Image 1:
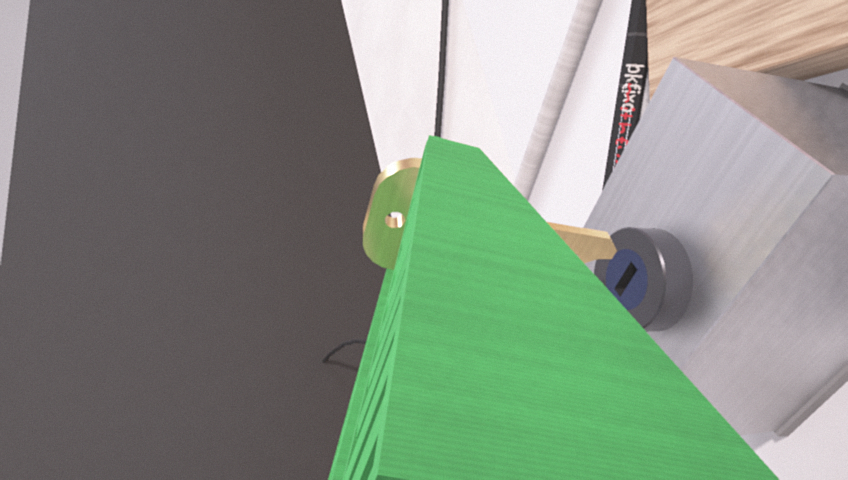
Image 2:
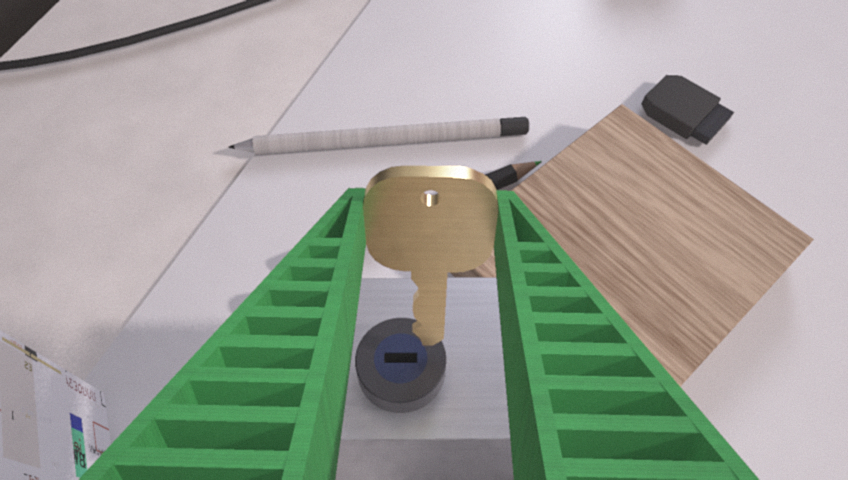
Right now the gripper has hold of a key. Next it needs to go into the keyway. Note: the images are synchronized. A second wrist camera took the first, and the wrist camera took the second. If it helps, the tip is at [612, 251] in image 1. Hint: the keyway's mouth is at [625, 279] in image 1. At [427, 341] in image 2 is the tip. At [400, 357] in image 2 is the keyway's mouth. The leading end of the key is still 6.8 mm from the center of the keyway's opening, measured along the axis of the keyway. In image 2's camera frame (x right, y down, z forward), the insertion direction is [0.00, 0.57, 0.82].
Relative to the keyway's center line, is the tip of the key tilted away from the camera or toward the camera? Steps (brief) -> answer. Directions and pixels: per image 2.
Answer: If it were straight, the key would be seen about 25° from end-on
It's seen about 35° from end-on
Its rear end leans 35 - 25 = 10° away from the camera, so its tip points toward the camera
=> toward

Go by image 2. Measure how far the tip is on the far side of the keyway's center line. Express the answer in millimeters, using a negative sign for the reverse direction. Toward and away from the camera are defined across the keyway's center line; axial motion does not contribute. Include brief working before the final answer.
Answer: Image 2: tip at [427, 341], keyway at [400, 357]
Image 1: tip at [612, 251], keyway at [625, 279]
Let g be the gap along the axis, d the offset away from image 2's camera, and s the offset to the right in image 2
s ≈ 7.2 mm
In image 2 it looks 3.5 mm out along the axis: 0.4 g + 0.92 d - 0.05 s = 3.5
In image 1 it looks 2.7 mm out along the axis: 0.76 g + 0.49 d - 0.43 s = 2.7
Solving: g = 6.8 mm, d = 1.2 mm
=> 1.2
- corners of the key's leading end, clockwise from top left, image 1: [613, 243], [616, 250], [611, 258], [608, 251]
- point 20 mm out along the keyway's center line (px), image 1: [553, 278]
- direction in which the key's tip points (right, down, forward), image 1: [0.96, 0.15, 0.23]
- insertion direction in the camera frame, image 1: [0.93, 0.03, 0.37]
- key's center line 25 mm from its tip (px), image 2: [429, 277]
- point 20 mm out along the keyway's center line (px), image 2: [398, 324]
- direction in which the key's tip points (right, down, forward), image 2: [-0.01, 0.71, 0.71]
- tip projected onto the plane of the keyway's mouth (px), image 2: [427, 352]
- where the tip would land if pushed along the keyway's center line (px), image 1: [636, 252]

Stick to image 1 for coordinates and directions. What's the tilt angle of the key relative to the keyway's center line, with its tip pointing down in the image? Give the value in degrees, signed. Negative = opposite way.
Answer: 7

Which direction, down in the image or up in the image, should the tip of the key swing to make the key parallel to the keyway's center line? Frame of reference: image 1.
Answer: up
